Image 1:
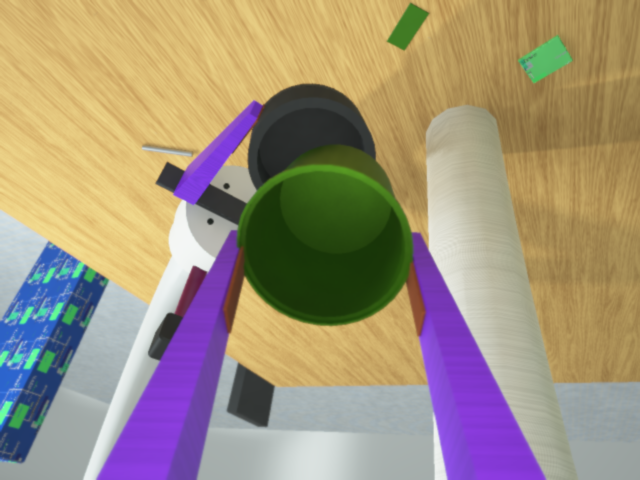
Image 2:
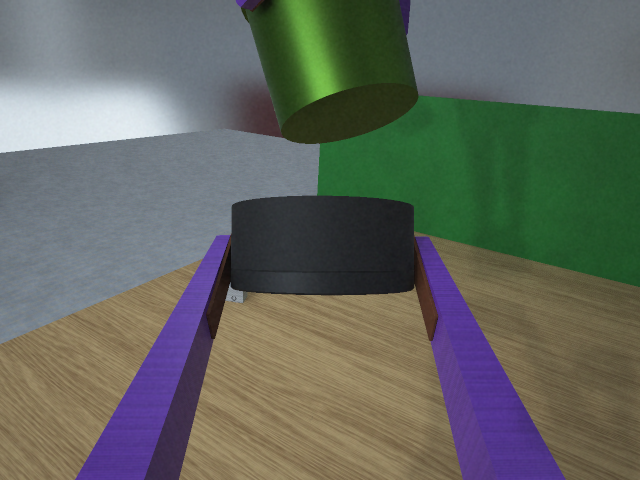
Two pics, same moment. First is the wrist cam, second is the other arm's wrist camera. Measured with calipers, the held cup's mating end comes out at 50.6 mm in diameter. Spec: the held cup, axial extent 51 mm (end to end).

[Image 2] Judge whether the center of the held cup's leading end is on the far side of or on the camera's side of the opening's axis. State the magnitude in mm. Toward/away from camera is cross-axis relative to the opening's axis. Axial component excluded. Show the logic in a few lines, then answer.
Image 2: leading end at (349, 117), opening at (322, 208)
Image 1: leading end at (335, 202), opening at (312, 163)
Let g be the gap along the axis, d the offset away from image 2's camera, and s the offset to the right in image 2
s ≈ 9.3 mm
In image 2 it looks 33.0 mm out along the axis: 0.99 g - 0.12 d = 33.0
In image 1 it looks 7.5 mm across the axis (right is positive): 0.68 d + 0.74 s = 7.5
Solving: g = 33.4 mm, d = 0.9 mm
So: 0.9 mm to the far side
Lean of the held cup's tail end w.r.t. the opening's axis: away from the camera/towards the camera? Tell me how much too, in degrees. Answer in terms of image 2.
1 degree away
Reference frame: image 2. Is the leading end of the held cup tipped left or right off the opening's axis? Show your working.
Leading end at (349, 117)
30 mm back along its center line: (329, 40)
If it were straight, that would be at (349, 36)
The difference has a component of 19.5 px left
At about 2.73 px/mm, that's 19.5 / 2.73 = 7.1 mm
Its tail end leans asin(7.1 / 30) = 14° that way, so its leading end points right
So: right
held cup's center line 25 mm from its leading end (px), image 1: (330, 223)
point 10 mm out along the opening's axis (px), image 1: (313, 171)
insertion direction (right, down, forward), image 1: [-0.07, -0.54, 0.84]
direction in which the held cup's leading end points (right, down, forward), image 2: [0.23, 0.97, -0.07]
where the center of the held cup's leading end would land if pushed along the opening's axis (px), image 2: (348, 209)
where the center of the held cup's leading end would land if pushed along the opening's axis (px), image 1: (328, 171)
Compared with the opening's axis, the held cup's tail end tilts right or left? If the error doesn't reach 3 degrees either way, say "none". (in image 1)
left
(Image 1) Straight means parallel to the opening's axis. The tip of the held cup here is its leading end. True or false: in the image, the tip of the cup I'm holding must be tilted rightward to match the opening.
False
